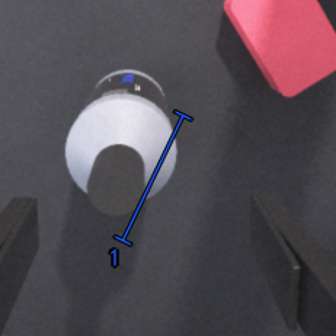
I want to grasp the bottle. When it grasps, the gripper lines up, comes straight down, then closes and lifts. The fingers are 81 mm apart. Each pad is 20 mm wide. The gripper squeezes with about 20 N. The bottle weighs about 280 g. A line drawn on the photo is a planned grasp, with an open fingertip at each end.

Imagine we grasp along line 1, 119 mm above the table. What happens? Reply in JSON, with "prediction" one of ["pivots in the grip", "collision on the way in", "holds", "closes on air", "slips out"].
{"prediction": "slips out"}
